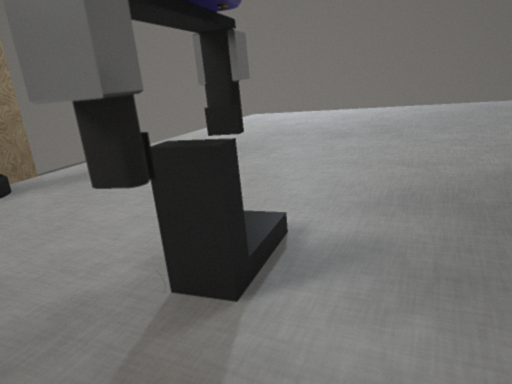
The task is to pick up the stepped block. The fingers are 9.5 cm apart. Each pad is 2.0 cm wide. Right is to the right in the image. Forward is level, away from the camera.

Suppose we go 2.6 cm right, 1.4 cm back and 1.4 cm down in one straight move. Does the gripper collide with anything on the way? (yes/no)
no
